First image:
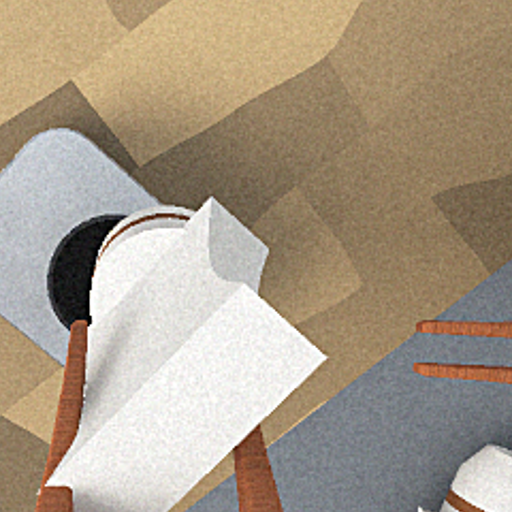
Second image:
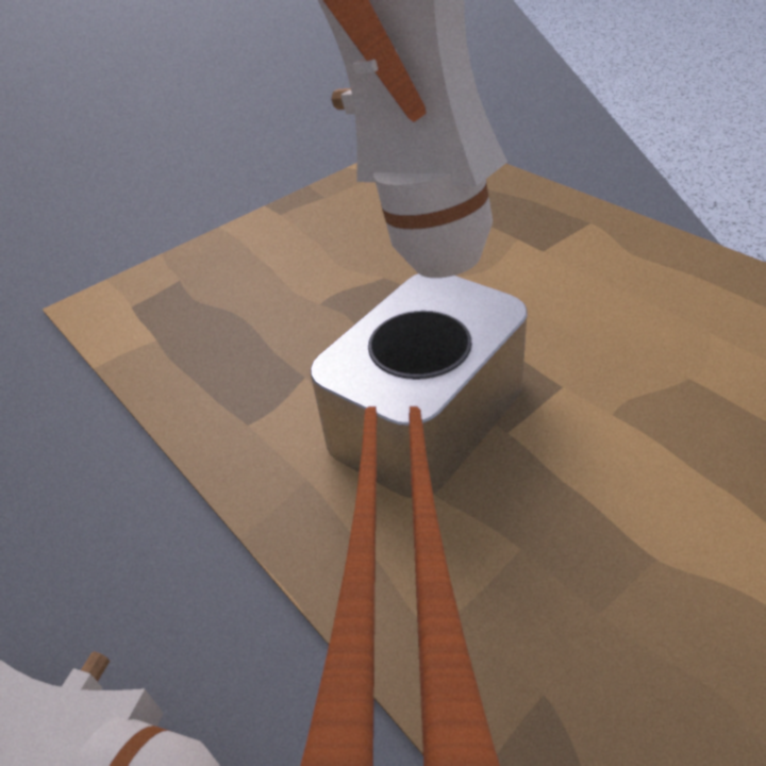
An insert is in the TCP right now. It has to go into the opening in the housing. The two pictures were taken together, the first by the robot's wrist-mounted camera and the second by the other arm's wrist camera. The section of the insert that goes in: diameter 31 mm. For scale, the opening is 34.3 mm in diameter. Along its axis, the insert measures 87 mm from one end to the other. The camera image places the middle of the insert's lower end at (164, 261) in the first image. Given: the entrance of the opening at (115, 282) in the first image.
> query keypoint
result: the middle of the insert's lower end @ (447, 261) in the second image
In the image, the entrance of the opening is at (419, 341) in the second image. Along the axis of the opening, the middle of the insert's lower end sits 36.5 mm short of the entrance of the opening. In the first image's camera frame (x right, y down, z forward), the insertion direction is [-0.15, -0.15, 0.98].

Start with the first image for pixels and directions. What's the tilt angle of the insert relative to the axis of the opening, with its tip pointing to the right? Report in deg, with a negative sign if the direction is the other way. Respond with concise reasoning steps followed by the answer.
Tip at (164, 261)
50 mm back along its center line: (170, 335)
If it were straight, that would be at (212, 295)
The difference has a component of 39.8 px to the left
At about 5.5 px/mm, that's 39.8 / 5.5 = 7.2 mm
Its back end leans asin(7.2 / 50) = 8° that way, so its tip points to the right
Final answer: 8
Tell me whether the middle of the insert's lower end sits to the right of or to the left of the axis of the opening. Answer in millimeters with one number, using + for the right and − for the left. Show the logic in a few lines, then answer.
Tip at (164, 261), opening at (115, 282)
Gap along the axis ≈ 36.5 mm
Pushed straight in, it lands at (141, 245)
Its miss has a component of 26.2 px to the right
Scale that way ≈ 3.65 px/mm
Offset = 26.2 / 3.65 = 7.2 mm
Final answer: 7.2
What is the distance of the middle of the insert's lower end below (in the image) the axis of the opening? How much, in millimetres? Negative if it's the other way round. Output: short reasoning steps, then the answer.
Tip at (164, 261), opening at (115, 282)
Gap along the axis ≈ 36.5 mm
Pushed straight in, it lands at (141, 245)
Its miss has a component of 36.6 px toward the top of the picture
Scale that way ≈ 3.65 px/mm
Offset = 36.6 / 3.65 = 10.0 mm
Final answer: -10.0
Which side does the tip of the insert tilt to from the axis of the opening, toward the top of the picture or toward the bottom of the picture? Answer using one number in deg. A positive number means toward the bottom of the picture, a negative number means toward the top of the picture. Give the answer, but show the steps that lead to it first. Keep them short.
Tip at (164, 261)
50 mm back along its center line: (170, 335)
If it were straight, that would be at (212, 295)
The difference has a component of 40.0 px toward the bottom of the picture
At about 5.51 px/mm, that's 40.0 / 5.51 = 7.3 mm
Its back end leans asin(7.3 / 50) = 8° that way, so its tip points toward the top of the picture
Final answer: -8
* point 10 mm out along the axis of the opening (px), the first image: (119, 287)
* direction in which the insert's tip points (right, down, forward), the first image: [0.00, -0.30, 0.95]
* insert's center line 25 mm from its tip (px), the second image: (431, 184)
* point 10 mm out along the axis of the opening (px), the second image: (417, 319)
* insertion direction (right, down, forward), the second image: [0.09, 0.72, 0.68]
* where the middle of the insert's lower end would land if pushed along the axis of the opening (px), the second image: (450, 351)
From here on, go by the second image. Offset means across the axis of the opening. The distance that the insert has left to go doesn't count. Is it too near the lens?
Yes
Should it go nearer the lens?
No
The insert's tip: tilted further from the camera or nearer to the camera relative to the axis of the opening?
nearer
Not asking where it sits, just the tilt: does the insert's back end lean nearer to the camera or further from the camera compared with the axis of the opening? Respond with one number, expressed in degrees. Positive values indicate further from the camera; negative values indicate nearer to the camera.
8
